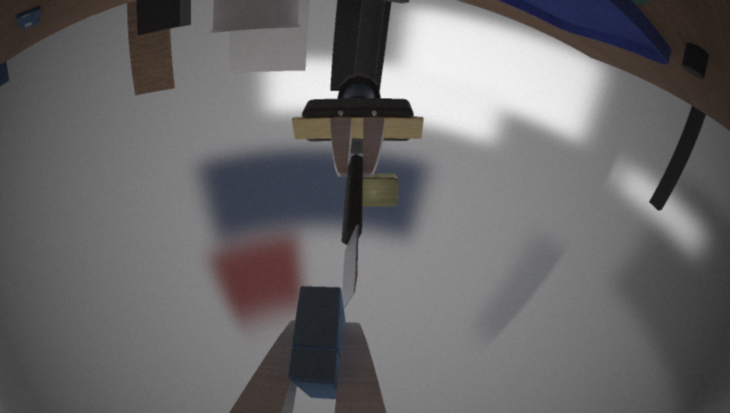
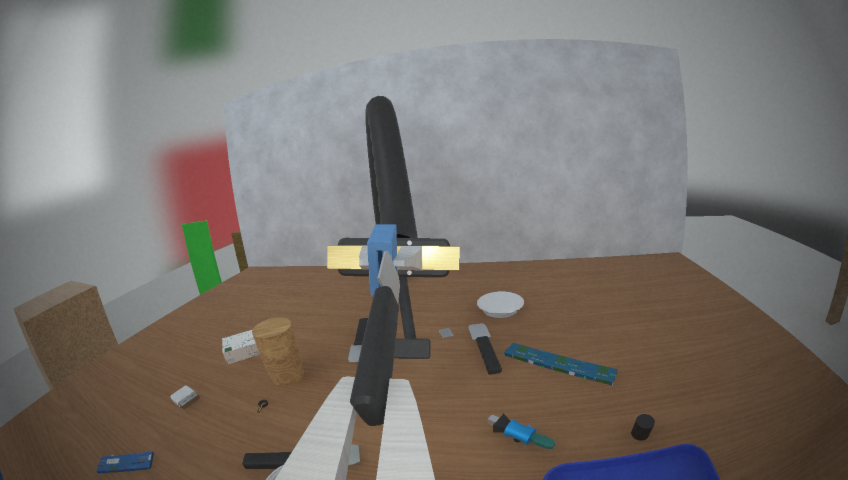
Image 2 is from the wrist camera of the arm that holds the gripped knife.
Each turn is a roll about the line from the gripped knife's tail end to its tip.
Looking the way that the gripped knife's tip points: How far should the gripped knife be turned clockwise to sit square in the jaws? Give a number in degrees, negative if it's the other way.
18
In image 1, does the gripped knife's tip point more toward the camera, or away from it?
Toward
